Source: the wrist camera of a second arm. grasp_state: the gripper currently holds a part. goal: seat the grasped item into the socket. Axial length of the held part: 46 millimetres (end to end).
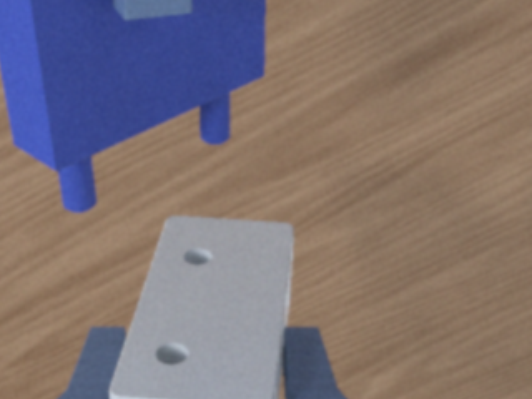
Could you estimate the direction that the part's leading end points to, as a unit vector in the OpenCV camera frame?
[0.01, 0.78, 0.62]

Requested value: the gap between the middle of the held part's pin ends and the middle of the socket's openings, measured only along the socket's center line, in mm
26.8

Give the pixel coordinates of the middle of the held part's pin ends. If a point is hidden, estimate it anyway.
(151, 170)

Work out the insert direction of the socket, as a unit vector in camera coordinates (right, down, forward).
[0.00, 0.81, 0.58]

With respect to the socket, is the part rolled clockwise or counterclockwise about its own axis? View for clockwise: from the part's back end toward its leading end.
clockwise

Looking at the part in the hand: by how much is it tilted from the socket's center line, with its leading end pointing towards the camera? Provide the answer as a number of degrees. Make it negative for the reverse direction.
-3

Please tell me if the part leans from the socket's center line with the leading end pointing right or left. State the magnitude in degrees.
1° right

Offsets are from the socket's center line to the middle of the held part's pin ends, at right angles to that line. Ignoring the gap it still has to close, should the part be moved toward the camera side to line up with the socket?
Yes

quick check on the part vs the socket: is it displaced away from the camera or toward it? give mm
away from the camera, 1.1 mm

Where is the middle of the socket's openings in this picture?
(185, 301)

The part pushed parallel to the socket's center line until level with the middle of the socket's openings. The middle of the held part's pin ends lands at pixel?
(158, 299)

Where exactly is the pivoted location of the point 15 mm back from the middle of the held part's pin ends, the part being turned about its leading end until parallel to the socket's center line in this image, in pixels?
(146, 85)

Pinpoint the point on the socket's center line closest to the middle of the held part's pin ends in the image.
(181, 172)

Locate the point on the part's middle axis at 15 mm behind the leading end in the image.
(145, 87)
